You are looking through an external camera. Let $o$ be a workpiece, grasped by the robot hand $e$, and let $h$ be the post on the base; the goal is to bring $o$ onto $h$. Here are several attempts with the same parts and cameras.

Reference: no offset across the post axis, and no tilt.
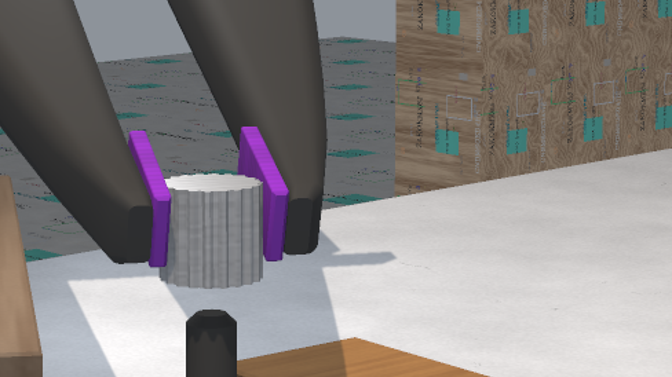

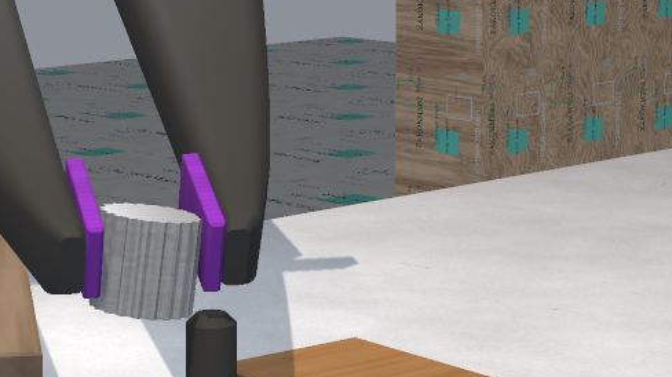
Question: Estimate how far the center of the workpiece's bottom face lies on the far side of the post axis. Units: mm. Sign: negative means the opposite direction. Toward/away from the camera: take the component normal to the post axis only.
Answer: -2.3
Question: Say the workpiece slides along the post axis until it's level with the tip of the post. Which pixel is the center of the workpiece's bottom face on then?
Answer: x=140, y=317
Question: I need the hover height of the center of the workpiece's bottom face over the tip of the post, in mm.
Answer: 1.2

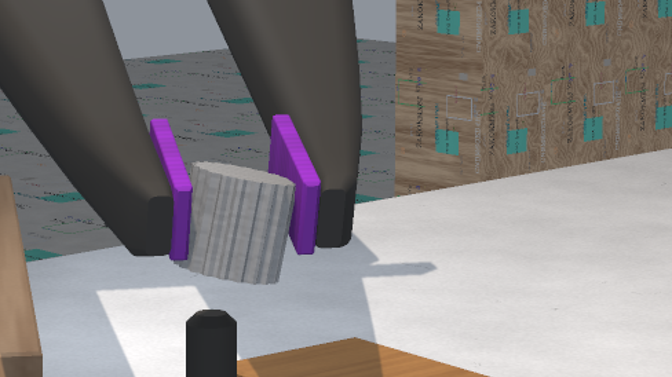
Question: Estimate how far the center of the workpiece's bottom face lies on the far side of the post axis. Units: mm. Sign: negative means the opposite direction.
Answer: -11.5
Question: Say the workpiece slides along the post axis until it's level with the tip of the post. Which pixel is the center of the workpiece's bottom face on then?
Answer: x=225, y=333
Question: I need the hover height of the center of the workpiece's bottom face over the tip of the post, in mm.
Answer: 8.3

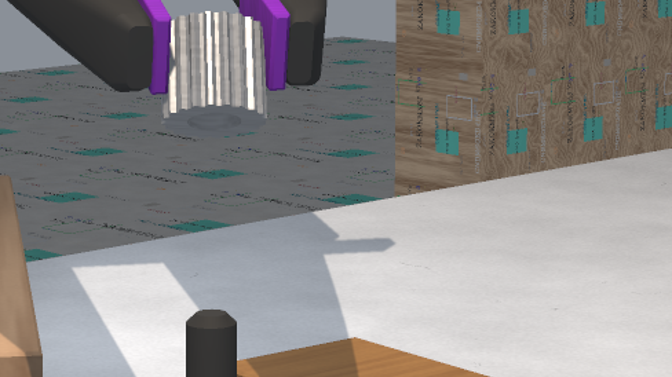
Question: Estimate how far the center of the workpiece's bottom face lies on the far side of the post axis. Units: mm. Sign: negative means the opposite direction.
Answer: -2.7
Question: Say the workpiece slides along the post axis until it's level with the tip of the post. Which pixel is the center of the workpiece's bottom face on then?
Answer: x=215, y=317
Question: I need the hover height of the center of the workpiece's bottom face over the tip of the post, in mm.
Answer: 26.9

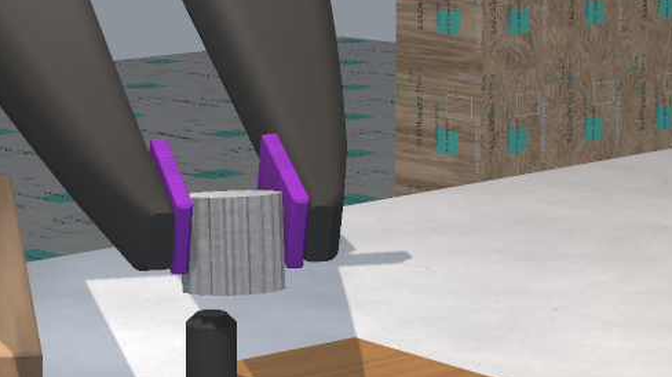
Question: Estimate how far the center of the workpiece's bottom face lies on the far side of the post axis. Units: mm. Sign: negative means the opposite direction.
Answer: +0.7
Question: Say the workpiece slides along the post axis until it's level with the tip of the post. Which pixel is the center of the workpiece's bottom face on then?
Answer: x=233, y=311
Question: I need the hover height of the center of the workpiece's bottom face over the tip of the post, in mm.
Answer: 3.0

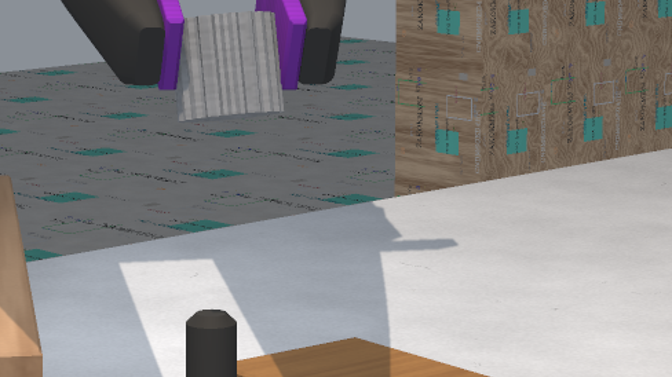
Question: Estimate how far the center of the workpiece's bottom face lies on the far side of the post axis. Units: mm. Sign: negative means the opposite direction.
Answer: -7.0
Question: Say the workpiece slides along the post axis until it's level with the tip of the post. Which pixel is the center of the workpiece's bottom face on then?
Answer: x=231, y=324
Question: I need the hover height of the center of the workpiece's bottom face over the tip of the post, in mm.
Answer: 28.2

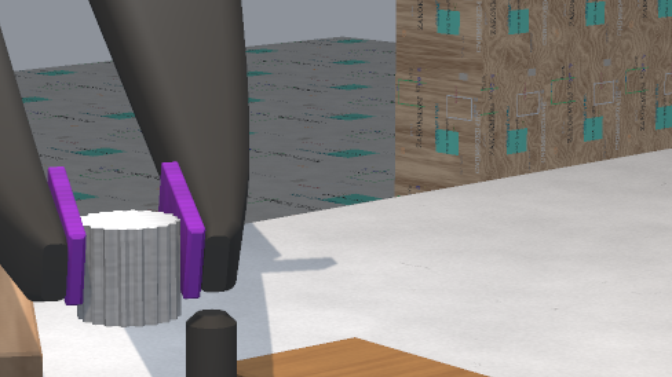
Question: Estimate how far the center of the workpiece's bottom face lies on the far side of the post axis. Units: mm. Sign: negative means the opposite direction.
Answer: -1.6
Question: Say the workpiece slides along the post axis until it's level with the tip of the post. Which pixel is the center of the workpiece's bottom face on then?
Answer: x=128, y=316
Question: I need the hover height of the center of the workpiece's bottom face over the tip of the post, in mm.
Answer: 0.2

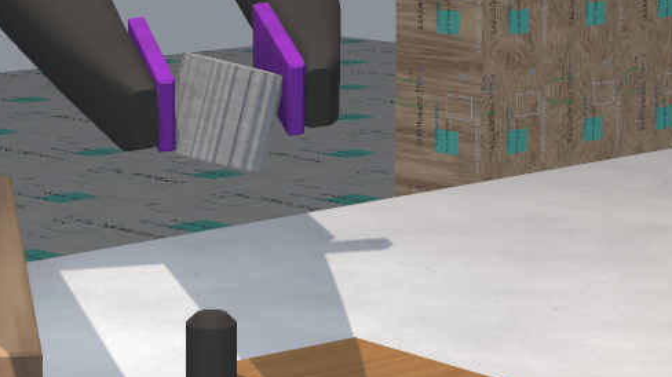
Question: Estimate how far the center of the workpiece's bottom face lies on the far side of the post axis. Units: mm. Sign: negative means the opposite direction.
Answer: -1.4
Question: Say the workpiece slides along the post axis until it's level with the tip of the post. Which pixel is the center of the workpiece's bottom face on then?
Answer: x=212, y=315
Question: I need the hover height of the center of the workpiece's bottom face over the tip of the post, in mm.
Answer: 21.6
